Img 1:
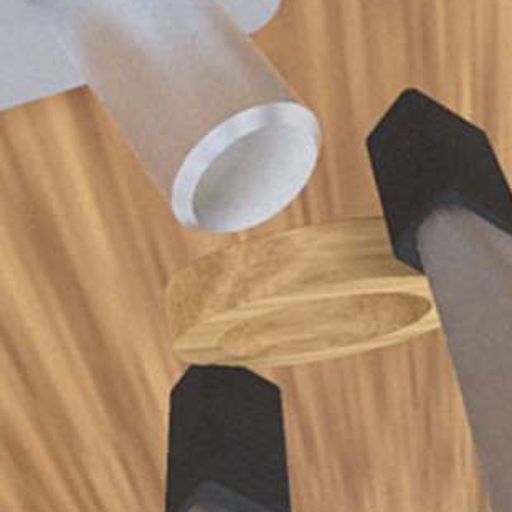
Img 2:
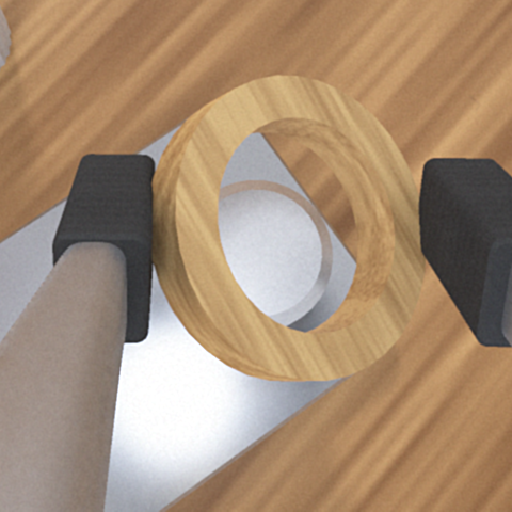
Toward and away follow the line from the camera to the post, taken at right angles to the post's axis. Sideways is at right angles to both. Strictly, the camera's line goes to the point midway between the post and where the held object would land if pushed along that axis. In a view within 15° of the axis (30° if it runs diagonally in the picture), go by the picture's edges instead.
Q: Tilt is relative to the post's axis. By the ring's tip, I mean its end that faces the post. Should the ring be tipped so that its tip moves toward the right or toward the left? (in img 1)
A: Its tip should move toward the left.
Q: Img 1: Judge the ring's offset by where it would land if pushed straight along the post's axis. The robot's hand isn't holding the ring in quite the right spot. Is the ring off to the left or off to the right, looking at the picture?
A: It's off to the left.
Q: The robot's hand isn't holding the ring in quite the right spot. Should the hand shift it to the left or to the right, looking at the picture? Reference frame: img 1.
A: It should shift it to the right.
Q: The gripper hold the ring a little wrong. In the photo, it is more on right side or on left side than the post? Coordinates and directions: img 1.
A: Left side
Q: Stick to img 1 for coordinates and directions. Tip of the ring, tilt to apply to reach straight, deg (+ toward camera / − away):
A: -14°
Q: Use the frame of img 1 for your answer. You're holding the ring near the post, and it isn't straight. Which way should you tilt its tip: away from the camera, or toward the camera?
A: away
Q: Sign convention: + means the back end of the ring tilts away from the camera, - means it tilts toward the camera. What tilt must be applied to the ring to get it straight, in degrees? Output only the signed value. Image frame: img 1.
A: -14
